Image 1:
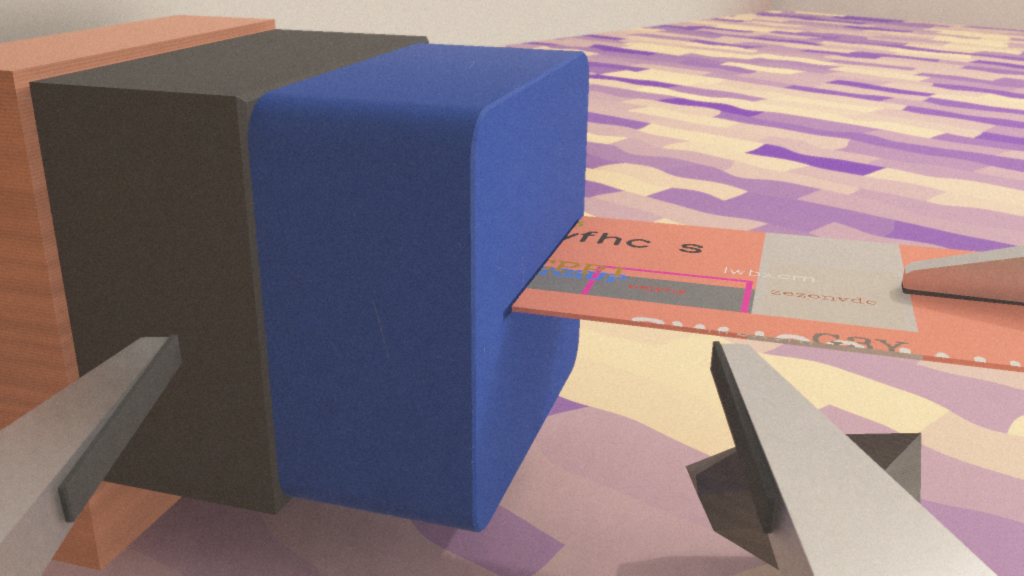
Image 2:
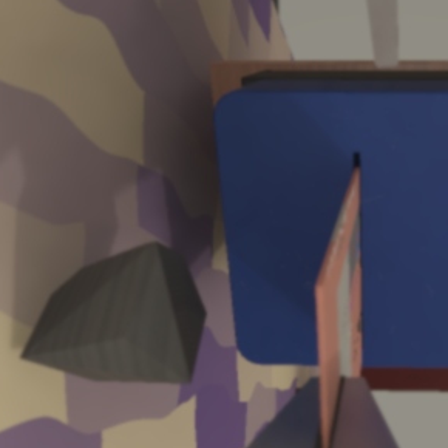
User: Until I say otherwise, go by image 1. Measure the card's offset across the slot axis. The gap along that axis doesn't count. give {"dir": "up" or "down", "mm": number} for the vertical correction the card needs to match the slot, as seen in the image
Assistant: {"dir": "down", "mm": 1}
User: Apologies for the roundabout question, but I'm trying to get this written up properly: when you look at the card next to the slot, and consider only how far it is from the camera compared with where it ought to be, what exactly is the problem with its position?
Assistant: It's too far from the camera
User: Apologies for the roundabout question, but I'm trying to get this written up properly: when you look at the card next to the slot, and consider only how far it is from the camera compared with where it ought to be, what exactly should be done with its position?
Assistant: Move it closer to the camera
